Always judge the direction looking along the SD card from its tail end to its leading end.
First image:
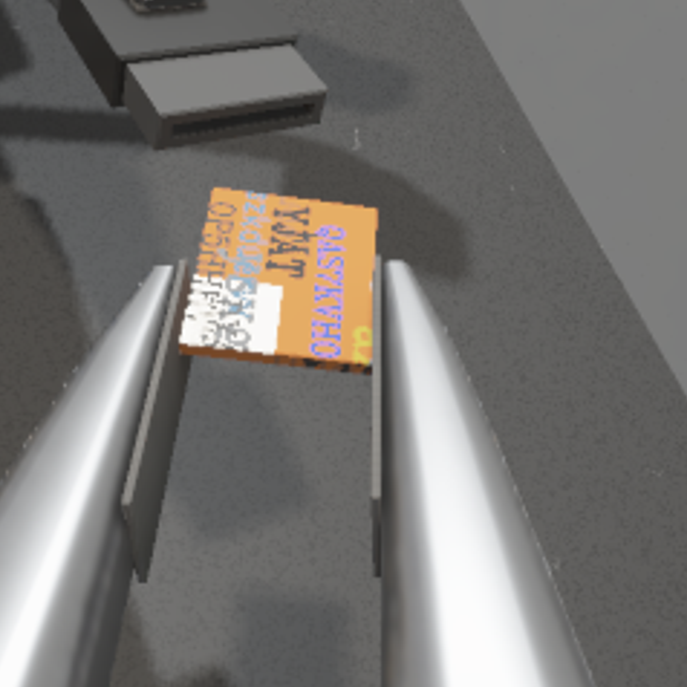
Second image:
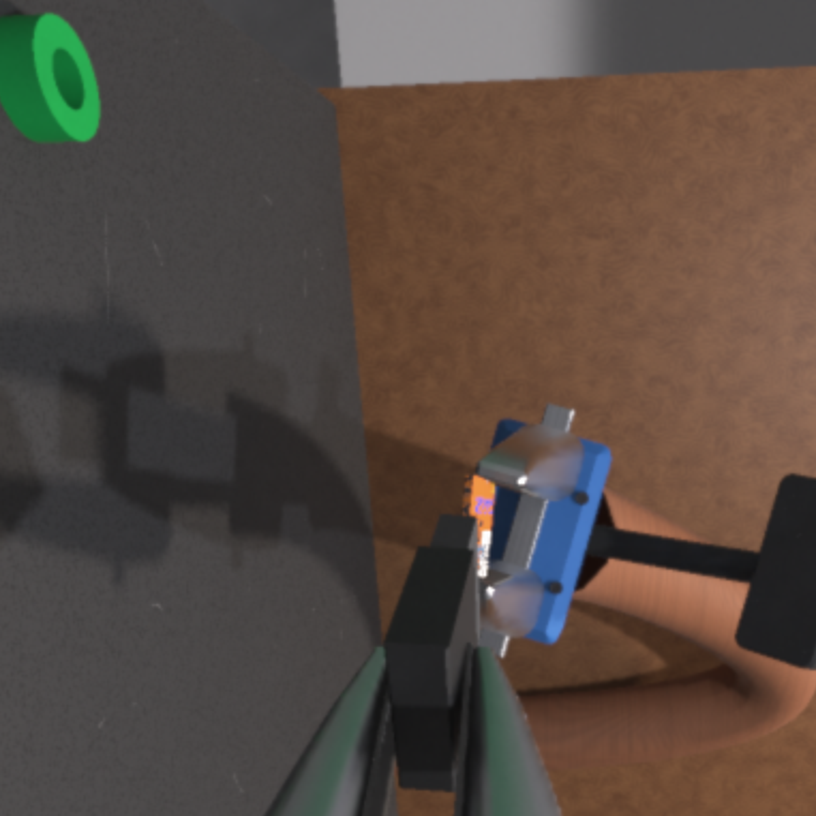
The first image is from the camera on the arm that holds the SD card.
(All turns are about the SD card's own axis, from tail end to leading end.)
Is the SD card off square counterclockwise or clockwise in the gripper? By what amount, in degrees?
10.4° clockwise
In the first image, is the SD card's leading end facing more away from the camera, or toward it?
away
